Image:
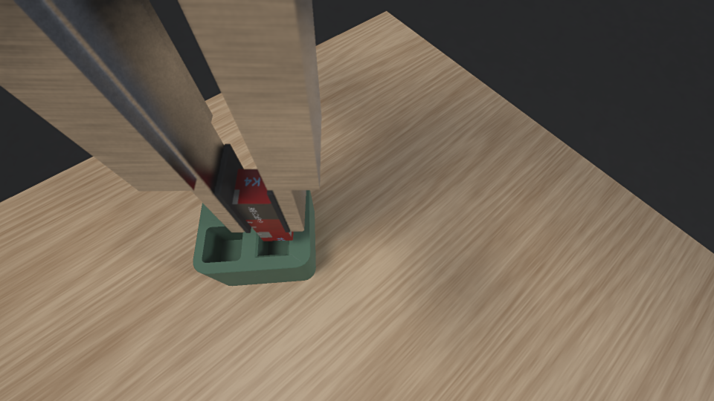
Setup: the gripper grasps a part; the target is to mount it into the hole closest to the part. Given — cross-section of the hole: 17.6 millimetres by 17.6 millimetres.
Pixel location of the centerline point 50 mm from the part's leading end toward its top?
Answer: [256, 187]
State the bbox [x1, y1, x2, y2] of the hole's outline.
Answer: [256, 226, 287, 255]
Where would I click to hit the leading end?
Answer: [279, 226]
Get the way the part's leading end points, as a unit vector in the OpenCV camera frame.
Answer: [-0.05, 0.42, 0.90]
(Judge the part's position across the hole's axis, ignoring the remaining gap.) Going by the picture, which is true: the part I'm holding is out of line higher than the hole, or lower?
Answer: higher
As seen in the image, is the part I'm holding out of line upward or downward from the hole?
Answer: upward
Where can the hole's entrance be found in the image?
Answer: [272, 240]
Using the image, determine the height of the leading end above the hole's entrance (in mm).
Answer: 11.6 mm
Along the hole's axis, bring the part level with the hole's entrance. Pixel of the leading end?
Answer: [282, 233]
